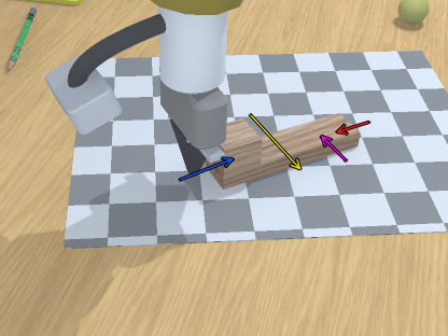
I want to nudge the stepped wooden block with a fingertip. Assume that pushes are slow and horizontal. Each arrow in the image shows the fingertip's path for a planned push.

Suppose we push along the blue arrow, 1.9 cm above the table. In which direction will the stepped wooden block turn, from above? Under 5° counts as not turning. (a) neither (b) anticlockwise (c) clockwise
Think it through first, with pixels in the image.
The push goes from (180, 179) to (232, 159).
In the image, it goes mostly right.
The center of mass is at (269, 148). Projected to the push's height, it's at (270, 144).
The push's line passes through the center of mass.
Pushing right, through the center of mass, slides it with almost no turn.
Answer: a
